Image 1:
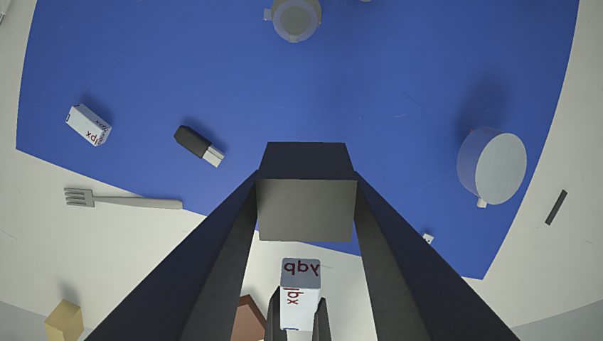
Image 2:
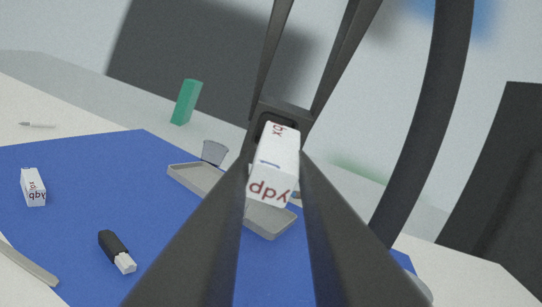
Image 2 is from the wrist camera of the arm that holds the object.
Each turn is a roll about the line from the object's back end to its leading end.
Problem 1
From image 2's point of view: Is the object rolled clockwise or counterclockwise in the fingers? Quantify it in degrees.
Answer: clockwise, 19°
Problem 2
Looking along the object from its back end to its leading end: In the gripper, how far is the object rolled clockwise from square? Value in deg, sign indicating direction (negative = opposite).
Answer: 19
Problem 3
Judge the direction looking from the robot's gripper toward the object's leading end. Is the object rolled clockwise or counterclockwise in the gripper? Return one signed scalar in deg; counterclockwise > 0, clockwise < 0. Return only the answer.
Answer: -19
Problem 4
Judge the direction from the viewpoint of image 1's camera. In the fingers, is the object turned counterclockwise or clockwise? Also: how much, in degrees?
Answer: counterclockwise, 19°
